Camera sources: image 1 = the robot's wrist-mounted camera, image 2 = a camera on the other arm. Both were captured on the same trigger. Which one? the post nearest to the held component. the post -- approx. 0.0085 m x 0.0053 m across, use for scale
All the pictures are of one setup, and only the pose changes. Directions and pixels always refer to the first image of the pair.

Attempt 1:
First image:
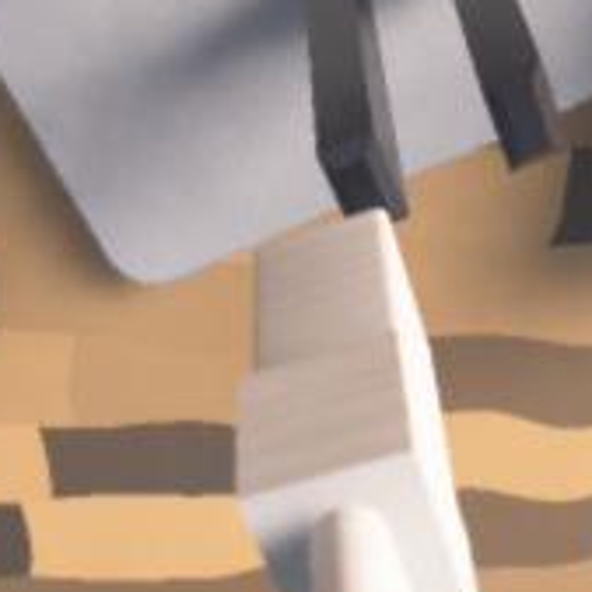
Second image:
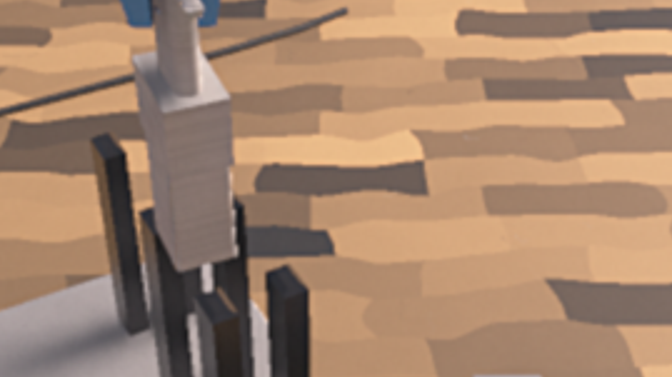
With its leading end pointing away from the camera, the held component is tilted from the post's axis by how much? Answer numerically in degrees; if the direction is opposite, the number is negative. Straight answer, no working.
0

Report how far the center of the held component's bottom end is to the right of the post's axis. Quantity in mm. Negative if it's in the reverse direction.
-2.7
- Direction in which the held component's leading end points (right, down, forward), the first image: [0.00, -0.69, 0.73]

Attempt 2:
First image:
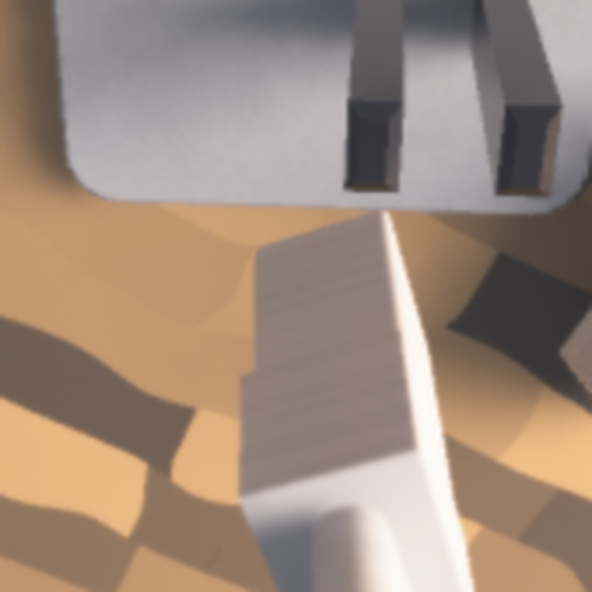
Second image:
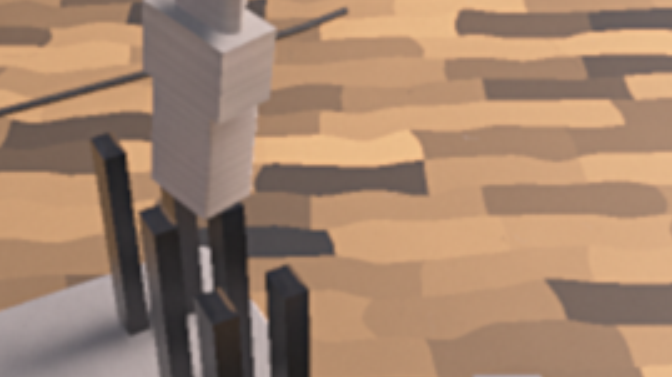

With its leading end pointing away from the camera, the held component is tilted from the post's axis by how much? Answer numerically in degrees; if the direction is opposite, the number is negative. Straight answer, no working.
-5

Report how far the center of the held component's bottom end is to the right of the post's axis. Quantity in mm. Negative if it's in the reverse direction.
-1.9
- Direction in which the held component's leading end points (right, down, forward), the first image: [0.00, -0.69, 0.73]
